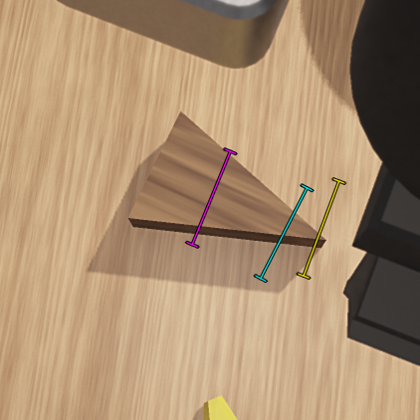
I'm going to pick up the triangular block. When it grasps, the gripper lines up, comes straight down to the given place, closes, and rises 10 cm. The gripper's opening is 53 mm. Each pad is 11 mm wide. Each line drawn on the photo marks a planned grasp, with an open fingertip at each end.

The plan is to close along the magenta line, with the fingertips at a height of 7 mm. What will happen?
It's held firmly, and lifts cleanly.
